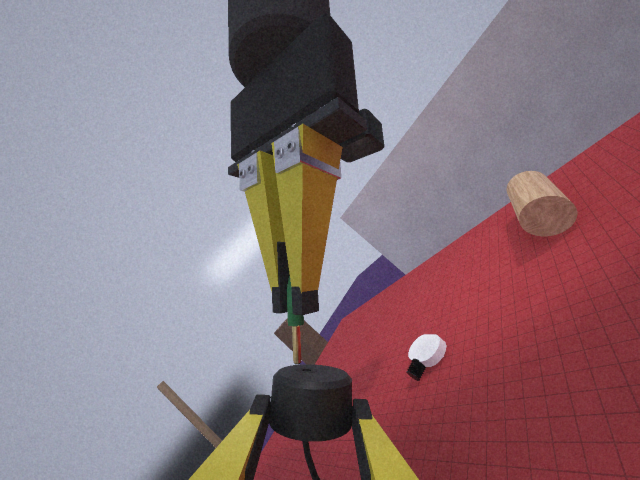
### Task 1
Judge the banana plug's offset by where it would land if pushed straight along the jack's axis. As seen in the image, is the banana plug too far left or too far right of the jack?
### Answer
Too far left

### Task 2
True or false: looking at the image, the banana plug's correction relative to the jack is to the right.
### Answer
True

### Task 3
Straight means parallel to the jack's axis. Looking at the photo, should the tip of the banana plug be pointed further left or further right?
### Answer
It should be pointed further left.
